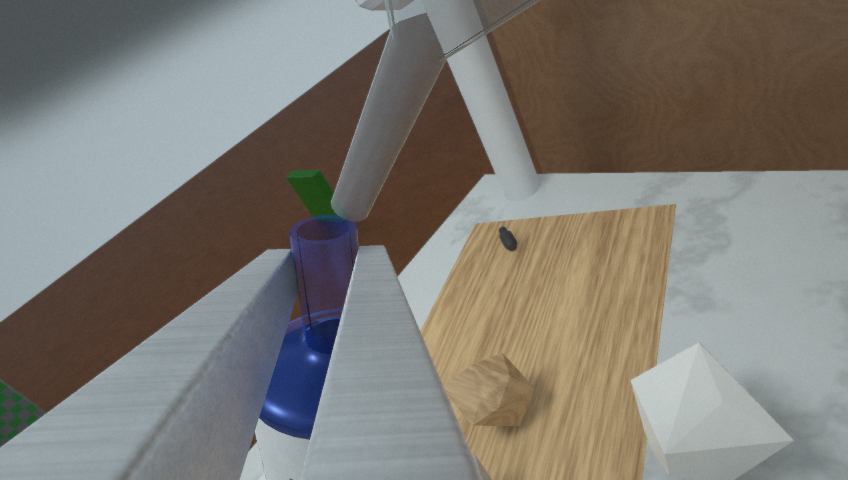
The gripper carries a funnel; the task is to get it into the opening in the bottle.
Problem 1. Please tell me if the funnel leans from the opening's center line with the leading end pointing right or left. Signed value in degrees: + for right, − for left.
-20
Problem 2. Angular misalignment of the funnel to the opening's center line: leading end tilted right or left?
left
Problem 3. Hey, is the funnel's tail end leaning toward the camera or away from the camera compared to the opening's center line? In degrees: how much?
toward, 22°
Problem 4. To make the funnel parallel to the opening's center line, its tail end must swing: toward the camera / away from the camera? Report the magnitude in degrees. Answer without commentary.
away, 22°
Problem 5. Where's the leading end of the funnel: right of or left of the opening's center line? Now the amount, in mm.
right, 6.8 mm
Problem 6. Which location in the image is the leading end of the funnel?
[350, 207]
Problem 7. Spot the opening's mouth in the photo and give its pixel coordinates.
[323, 228]
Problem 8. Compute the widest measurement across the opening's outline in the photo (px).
53 px
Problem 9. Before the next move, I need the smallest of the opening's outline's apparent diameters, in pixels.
22 px
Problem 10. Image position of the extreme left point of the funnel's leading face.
[331, 204]
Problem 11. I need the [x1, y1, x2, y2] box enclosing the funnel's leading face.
[331, 193, 368, 221]
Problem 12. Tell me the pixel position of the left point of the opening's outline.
[296, 231]
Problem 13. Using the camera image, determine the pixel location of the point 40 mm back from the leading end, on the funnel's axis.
[412, 59]
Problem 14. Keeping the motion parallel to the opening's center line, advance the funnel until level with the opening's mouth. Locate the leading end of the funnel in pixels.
[351, 224]
